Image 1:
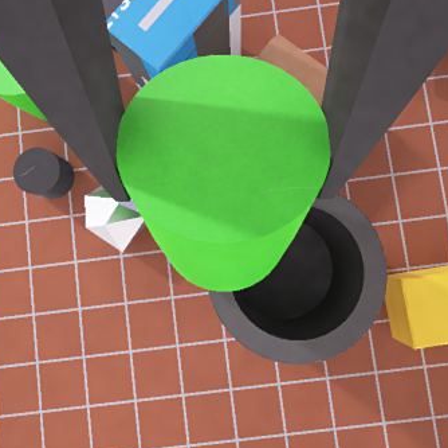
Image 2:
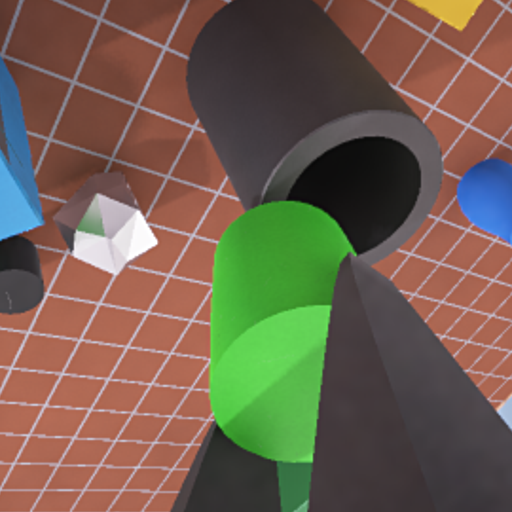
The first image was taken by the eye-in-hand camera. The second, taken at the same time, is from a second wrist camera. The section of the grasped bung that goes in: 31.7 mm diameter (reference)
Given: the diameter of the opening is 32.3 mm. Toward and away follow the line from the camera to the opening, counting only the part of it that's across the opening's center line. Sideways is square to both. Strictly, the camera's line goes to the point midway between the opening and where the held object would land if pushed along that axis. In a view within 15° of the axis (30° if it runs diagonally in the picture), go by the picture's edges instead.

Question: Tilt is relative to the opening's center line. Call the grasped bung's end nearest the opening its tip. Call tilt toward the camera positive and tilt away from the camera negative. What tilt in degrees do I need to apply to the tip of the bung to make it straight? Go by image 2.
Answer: +16°

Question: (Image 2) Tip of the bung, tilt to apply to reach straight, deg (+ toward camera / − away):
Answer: 16°

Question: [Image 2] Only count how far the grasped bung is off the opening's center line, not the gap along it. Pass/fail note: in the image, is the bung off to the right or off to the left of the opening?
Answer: Off to the left

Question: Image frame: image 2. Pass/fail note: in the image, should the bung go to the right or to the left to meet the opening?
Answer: To the right

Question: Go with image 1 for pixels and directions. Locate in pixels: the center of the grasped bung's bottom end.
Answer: (224, 230)

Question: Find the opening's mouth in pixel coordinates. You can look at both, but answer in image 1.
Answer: (296, 271)

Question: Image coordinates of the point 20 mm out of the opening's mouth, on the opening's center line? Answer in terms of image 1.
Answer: (307, 274)

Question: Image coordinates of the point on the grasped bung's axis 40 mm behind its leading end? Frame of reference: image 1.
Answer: (223, 143)

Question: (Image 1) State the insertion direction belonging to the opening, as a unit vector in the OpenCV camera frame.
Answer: [0.04, 0.12, 0.99]

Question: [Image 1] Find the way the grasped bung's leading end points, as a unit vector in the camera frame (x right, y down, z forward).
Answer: [0.01, 0.40, 0.92]

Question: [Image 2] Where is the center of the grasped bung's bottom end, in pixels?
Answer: (282, 262)

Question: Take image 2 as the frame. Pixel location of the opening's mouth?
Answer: (353, 202)

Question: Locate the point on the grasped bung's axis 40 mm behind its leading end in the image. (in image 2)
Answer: (312, 386)

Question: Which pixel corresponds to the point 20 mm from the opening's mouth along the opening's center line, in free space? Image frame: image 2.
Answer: (393, 262)

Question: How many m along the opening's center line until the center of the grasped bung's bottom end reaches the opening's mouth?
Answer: 0.006 m

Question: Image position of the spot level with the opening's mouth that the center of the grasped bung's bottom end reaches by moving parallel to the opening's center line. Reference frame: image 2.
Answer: (273, 246)

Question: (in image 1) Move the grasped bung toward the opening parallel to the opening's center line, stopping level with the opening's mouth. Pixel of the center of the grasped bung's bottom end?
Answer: (224, 231)

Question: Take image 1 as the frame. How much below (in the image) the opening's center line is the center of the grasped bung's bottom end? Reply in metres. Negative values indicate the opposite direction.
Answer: -0.010

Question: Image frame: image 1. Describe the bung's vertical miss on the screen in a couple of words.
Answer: Too far up
